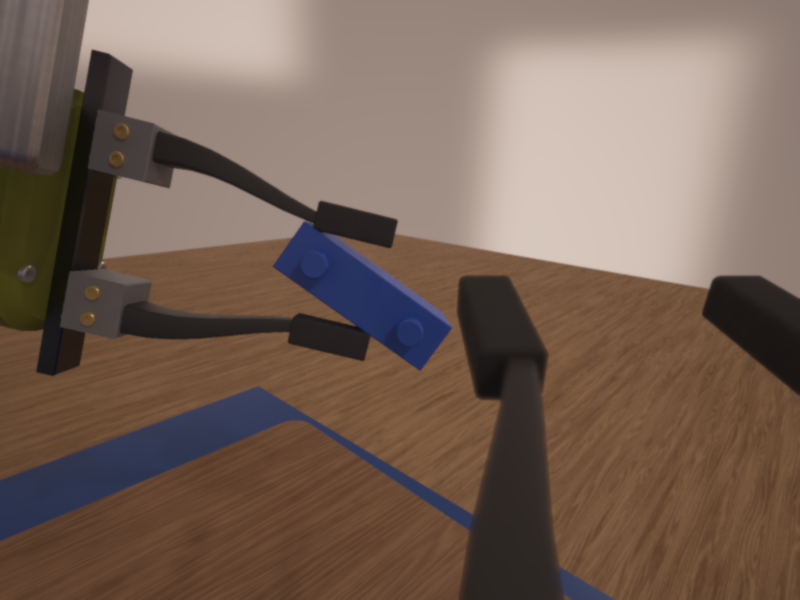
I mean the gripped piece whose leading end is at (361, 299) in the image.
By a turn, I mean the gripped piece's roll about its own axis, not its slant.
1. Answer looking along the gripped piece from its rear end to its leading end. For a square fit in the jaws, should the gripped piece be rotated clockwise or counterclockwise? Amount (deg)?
22° clockwise
